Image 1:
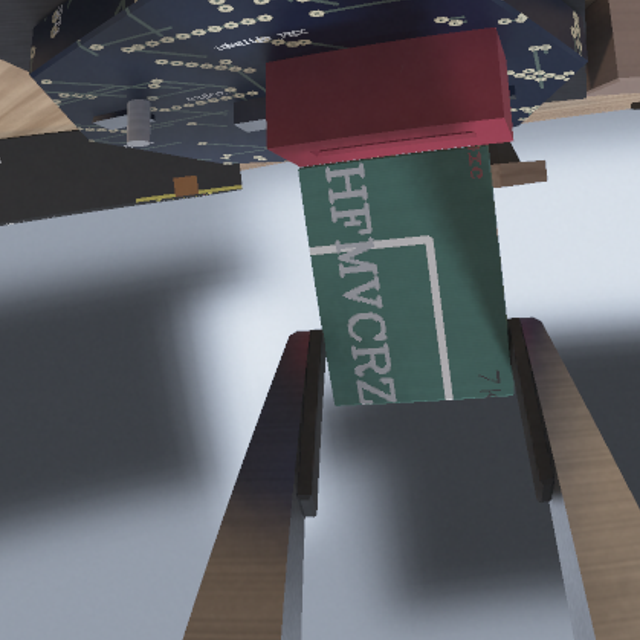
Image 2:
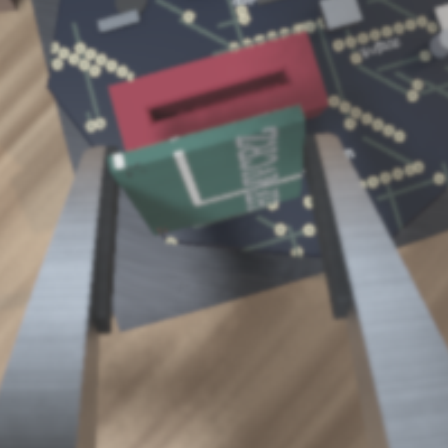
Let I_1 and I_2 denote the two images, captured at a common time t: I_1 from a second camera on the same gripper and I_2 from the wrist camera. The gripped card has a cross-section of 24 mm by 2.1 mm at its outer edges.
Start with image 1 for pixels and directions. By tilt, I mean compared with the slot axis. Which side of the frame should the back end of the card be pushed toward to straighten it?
Left
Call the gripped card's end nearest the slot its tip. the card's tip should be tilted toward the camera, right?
no
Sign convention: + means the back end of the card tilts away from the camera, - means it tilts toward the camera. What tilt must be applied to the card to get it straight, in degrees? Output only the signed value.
-15.5
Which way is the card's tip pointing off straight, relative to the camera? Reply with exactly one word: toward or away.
toward
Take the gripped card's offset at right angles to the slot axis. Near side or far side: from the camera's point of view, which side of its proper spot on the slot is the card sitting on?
Near side
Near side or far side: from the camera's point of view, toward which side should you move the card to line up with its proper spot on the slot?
Far side
